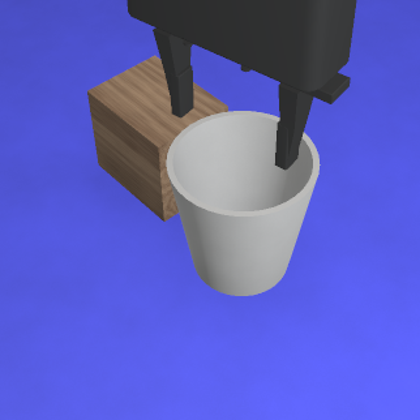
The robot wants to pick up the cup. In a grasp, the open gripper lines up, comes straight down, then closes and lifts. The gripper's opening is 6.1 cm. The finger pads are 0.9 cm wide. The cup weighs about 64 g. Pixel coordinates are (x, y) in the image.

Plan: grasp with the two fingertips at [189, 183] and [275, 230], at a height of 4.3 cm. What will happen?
A finger hits the cup on the way in.
